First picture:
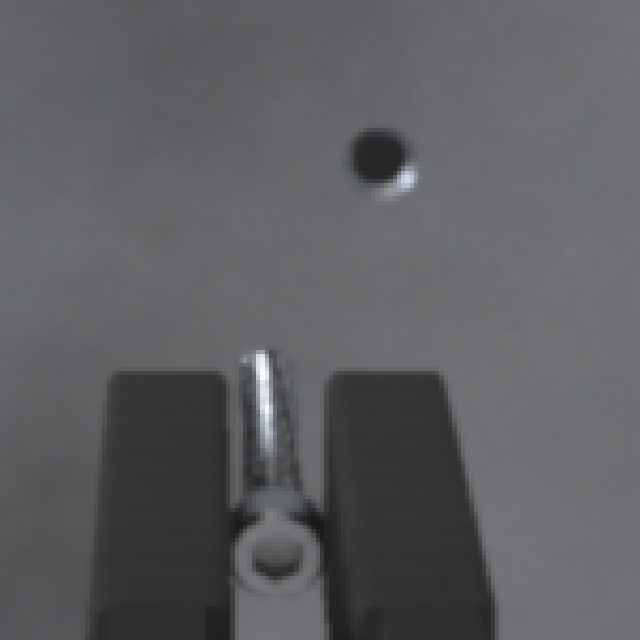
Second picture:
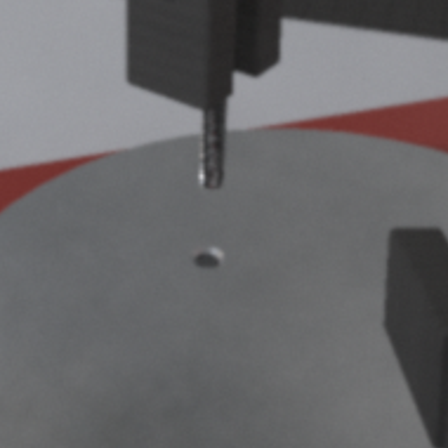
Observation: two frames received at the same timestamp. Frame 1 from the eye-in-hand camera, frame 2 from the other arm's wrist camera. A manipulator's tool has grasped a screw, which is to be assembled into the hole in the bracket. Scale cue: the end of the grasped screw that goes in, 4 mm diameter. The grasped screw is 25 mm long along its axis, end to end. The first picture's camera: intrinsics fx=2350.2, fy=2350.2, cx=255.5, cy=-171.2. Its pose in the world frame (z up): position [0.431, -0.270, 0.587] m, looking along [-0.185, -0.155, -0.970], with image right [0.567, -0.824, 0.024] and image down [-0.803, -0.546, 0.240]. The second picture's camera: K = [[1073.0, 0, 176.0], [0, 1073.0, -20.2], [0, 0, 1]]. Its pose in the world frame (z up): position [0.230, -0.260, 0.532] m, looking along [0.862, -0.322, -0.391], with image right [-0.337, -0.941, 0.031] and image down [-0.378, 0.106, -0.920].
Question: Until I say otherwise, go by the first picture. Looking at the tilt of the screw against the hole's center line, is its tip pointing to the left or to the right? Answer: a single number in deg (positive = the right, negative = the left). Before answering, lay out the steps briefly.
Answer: Tip at [266, 371]
20 mm back along its center line: [274, 515]
If it were straight, that would be at [275, 516]
The difference has a component of 0.7 px to the left
At about 15.57 px/mm, that's 0.7 / 15.57 = 0.0 mm
Its rear end leans asin(0.0 / 20) = 0° that way
Answer: 0
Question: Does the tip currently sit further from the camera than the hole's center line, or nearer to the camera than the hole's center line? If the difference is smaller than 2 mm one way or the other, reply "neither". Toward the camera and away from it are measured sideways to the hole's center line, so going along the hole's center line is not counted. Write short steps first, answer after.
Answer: The first picture: tip at [266, 371], hole at [380, 163]
The second picture: tip at [211, 184], hole at [207, 257]
Let g be the gap along the axis, d the offset away from the first picture's camera, and s the offset to the right in the first picture
s ≈ -10.6 mm
In the first picture it looks 13.1 mm out along the axis: 0.38 g + 0.92 d + 0.07 s = 13.1
In the second picture it looks 11.6 mm out along the axis: 0.79 g - 0.26 d + 0.55 s = 11.6
Solving: g = 23.8 mm, d = 5.2 mm
Answer: further
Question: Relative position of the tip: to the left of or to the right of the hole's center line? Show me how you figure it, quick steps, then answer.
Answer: Tip at [266, 371], hole at [380, 163]
Gap along the axis ≈ 23.7 mm
Pushed straight in, it lands at [258, 238]
Its miss has a component of 129.8 px to the left
Scale that way ≈ 12.2 px/mm
Offset = 129.8 / 12.2 = 10.6 mm
Answer: left
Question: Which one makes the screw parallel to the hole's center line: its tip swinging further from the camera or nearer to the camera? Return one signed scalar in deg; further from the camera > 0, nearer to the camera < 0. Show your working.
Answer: Tip at [266, 371]
20 mm back along its center line: [274, 515]
If it were straight, that would be at [275, 516]
The difference has a component of 1.0 px nearer to the camera
At about 14.03 px/mm, that's 1.0 / 14.03 = 0.1 mm
Its rear end leans asin(0.1 / 20) = 0° that way
Answer: 0
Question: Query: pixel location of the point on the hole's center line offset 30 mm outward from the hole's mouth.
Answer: [412, 327]
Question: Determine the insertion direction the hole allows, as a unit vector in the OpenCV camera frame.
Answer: [-0.02, -0.24, 0.97]
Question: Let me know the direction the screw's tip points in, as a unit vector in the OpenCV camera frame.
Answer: [-0.02, -0.24, 0.97]
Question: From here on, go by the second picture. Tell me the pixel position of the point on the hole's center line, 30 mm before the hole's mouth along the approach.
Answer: [214, 115]
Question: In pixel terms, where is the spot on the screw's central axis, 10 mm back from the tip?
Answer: [214, 132]
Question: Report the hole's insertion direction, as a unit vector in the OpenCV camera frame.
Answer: [-0.03, 0.92, 0.39]
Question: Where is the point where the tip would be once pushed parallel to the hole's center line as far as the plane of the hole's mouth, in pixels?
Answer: [205, 299]
